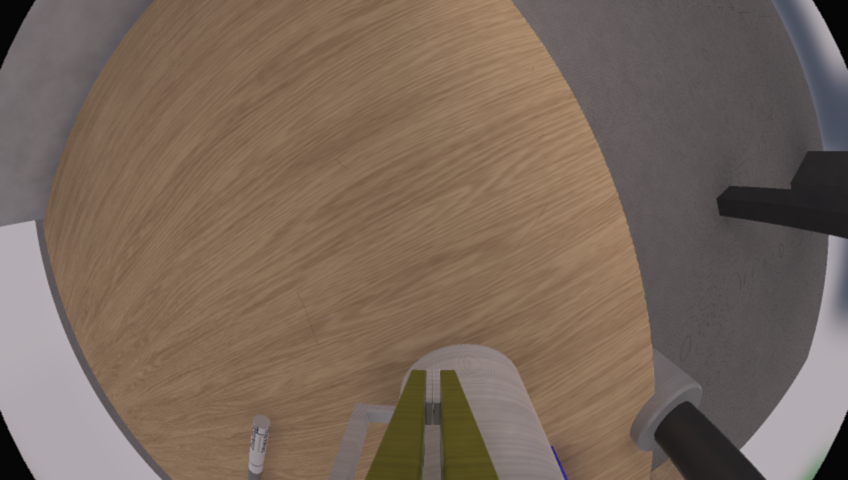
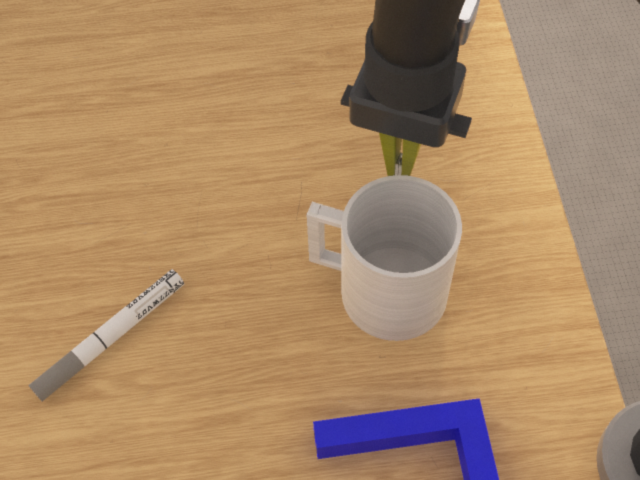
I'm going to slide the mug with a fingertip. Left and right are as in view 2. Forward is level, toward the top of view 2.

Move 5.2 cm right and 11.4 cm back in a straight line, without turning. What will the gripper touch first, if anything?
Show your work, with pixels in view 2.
Path of the gripper's tip: (399, 173) to (479, 305)
Height above the table: 6.8 cm to 6.8 cm
After 1.9 cm, a finger hits the mug at (424, 180).
Answer: The mug
